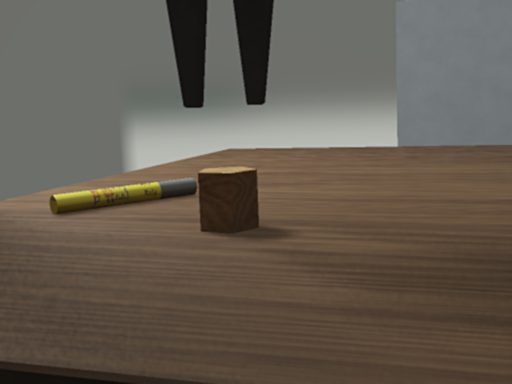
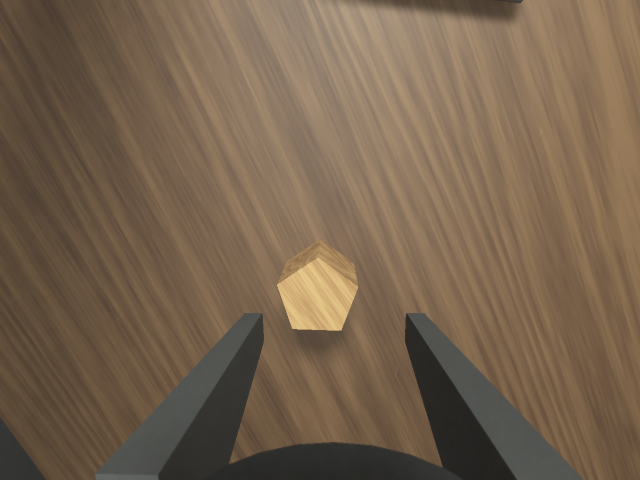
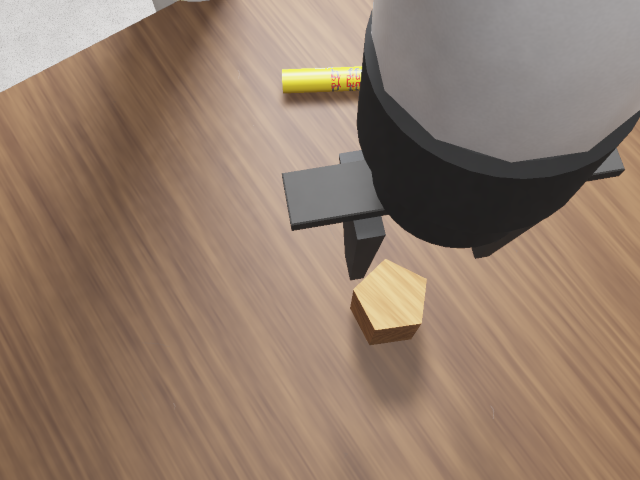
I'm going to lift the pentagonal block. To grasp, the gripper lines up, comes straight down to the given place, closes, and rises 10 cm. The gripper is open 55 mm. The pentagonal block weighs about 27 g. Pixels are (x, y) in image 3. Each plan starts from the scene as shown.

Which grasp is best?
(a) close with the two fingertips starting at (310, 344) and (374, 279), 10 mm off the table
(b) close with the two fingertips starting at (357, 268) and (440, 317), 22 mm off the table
(b)

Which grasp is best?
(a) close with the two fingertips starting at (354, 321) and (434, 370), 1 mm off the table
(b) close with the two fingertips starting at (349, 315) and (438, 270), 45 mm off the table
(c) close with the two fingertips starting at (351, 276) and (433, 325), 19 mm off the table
(c)

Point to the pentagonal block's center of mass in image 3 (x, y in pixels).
(388, 305)

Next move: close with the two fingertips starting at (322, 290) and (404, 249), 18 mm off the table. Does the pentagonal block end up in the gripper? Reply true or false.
false
